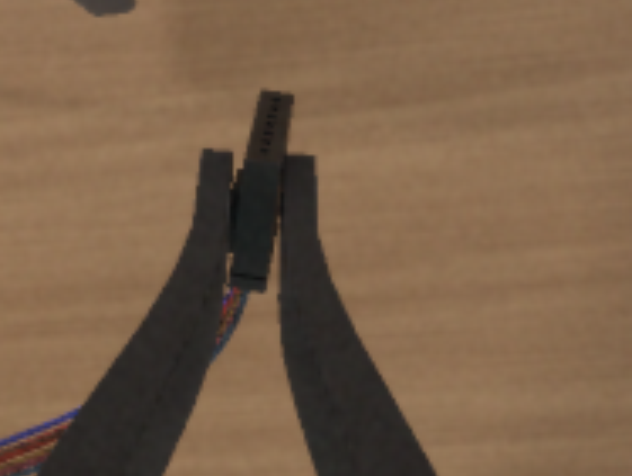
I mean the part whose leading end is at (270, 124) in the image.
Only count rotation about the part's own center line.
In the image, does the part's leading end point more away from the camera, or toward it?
toward
